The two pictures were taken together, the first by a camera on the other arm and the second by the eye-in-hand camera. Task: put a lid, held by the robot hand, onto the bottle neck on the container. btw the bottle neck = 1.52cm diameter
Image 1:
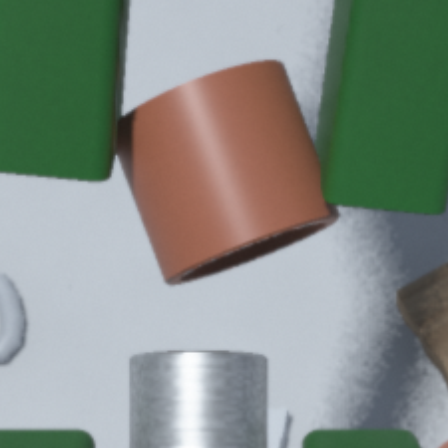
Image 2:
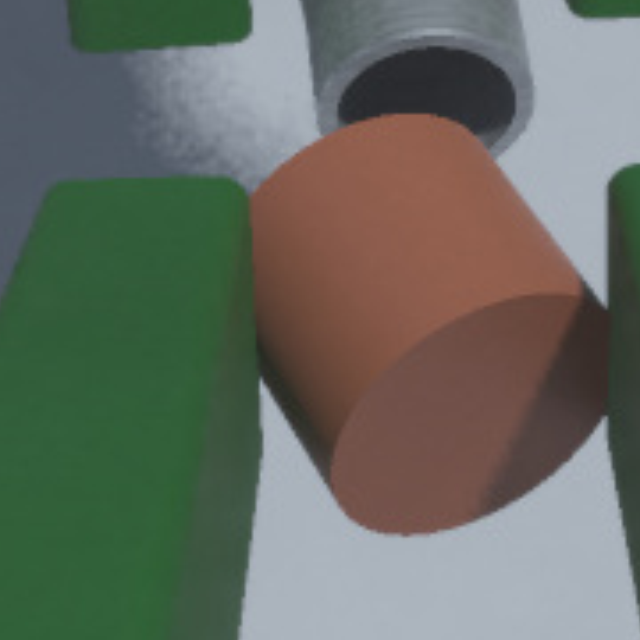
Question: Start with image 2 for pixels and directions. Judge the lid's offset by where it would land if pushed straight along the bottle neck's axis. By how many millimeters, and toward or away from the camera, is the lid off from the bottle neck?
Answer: 1 mm toward the camera.
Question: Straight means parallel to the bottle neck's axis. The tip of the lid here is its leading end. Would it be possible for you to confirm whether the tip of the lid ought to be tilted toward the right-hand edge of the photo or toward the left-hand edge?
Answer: It ought to be tilted toward the right-hand edge.
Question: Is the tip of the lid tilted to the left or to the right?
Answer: The tip is tilted to the left.
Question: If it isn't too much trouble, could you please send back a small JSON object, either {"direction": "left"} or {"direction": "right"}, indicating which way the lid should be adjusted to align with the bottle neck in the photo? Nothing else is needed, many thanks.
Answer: {"direction": "right"}
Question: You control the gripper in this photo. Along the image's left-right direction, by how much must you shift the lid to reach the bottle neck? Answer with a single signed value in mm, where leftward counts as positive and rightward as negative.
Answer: -6 mm
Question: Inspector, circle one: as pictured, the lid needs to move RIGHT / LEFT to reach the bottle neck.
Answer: Right
